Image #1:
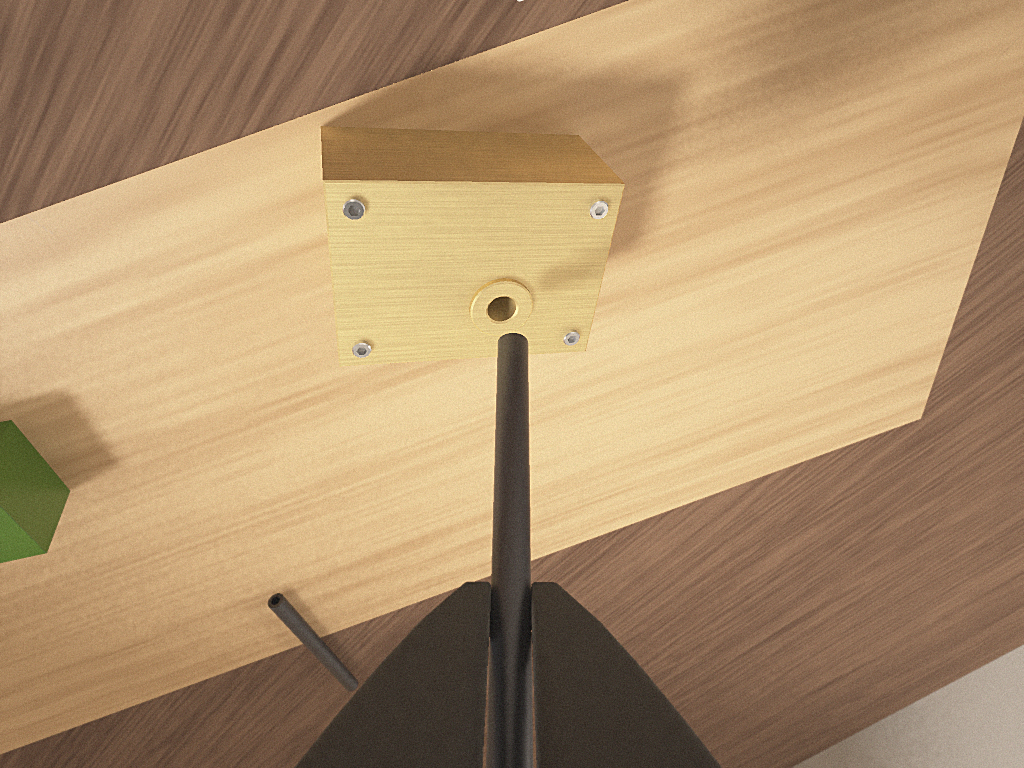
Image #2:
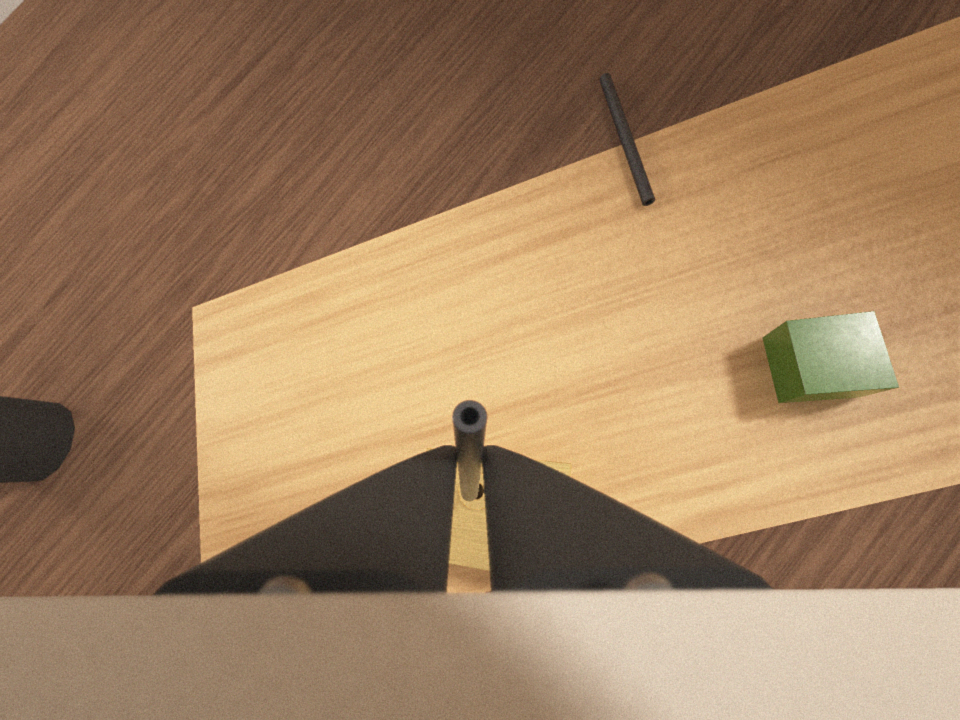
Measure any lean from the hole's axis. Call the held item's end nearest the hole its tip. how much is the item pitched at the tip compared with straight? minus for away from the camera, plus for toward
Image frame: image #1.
+7°

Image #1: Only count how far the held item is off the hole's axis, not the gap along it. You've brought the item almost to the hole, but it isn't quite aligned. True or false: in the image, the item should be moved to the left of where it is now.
False

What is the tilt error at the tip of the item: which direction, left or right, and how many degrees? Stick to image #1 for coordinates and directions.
Right, 17°

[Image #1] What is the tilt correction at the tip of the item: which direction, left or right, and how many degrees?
Left, 17°
